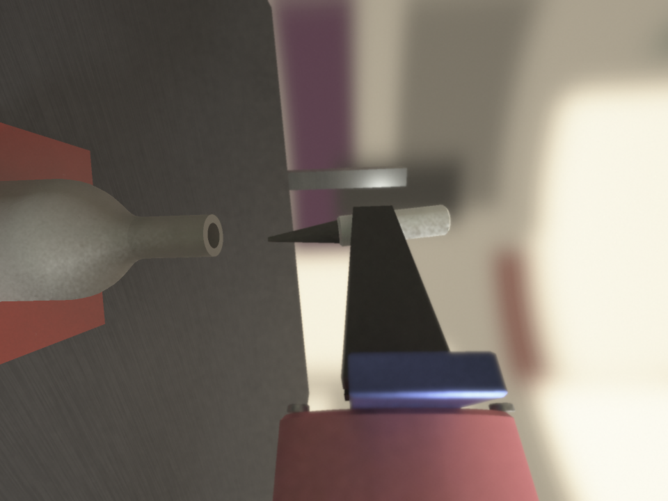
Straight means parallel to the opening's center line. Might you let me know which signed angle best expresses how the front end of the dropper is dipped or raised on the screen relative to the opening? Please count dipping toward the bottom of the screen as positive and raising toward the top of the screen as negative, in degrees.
+5°
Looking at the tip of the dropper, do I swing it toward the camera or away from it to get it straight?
Away
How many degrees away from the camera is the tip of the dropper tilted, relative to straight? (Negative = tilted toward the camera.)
-4°
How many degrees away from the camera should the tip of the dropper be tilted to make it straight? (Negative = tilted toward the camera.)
4°
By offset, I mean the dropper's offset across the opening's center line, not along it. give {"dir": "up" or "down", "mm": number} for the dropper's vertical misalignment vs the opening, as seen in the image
{"dir": "down", "mm": 2.2}
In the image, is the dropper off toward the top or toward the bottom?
Bottom
